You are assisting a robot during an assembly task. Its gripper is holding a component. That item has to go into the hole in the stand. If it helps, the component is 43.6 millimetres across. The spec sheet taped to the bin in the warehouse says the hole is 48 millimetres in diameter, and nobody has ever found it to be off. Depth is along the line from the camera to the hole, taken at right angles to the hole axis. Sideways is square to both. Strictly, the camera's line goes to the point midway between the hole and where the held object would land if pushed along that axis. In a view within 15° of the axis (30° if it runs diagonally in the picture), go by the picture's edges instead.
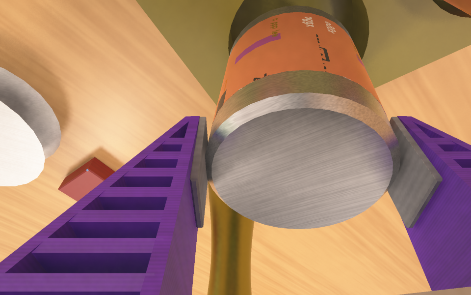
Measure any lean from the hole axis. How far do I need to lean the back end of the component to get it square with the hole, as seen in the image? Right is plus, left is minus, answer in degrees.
5°

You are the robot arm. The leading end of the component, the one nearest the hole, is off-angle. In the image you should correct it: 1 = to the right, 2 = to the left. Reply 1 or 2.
2

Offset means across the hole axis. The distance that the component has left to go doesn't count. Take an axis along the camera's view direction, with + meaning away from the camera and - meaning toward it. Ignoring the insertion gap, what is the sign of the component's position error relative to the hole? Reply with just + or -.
+

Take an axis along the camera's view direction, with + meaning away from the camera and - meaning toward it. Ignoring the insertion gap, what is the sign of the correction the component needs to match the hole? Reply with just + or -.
-

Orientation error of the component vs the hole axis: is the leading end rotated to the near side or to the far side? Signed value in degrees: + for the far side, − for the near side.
0
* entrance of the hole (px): [297, 47]
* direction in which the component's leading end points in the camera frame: [0.10, -0.67, 0.73]
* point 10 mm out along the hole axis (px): [300, 59]
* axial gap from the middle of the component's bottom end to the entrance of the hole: 3.3 mm
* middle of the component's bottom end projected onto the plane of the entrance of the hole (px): [288, 64]
